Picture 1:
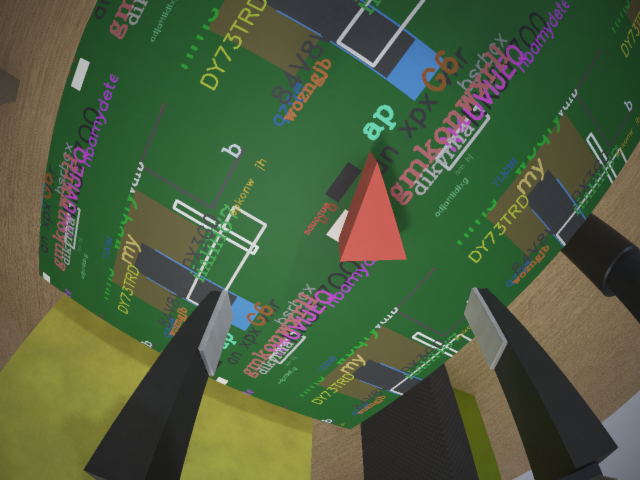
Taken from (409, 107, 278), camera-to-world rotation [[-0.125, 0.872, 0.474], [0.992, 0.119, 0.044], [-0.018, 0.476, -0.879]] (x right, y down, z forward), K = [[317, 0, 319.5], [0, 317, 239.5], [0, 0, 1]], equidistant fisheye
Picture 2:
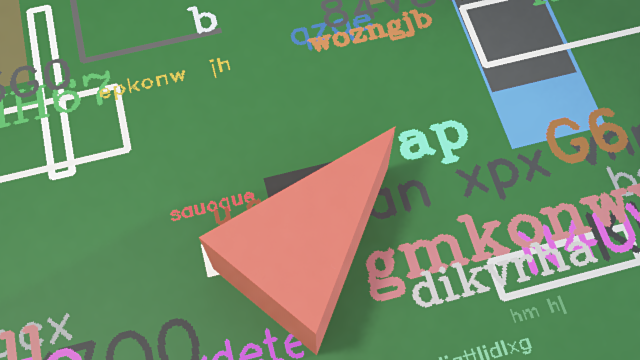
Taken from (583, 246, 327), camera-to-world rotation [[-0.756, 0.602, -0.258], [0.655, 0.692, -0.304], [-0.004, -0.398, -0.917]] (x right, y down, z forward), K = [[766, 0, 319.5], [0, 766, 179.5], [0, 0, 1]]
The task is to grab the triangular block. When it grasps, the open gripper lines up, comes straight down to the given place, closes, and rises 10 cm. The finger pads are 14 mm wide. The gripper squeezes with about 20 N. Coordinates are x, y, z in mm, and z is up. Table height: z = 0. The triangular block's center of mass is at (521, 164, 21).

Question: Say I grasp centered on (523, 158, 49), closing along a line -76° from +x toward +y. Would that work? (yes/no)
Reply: no
